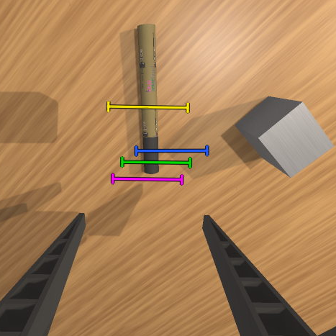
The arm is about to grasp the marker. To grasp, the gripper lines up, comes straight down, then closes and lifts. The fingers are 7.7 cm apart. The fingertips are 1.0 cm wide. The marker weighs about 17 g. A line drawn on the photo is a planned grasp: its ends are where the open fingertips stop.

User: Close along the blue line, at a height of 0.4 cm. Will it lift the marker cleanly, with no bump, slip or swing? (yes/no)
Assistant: yes
